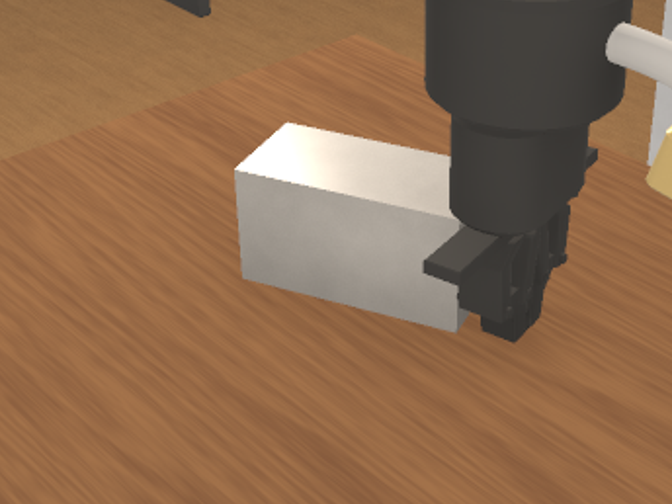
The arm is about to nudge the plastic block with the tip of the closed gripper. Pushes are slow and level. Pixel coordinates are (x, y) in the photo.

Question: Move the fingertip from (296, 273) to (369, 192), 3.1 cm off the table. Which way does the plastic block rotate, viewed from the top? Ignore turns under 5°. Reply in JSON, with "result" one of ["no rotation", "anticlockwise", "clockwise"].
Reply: {"result": "clockwise"}
